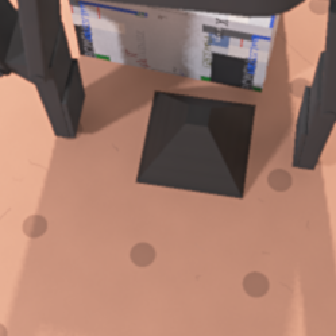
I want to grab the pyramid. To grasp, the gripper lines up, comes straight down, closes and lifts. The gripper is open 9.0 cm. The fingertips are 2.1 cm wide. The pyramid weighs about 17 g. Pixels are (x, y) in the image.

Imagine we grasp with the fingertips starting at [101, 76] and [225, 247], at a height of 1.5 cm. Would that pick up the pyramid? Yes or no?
No
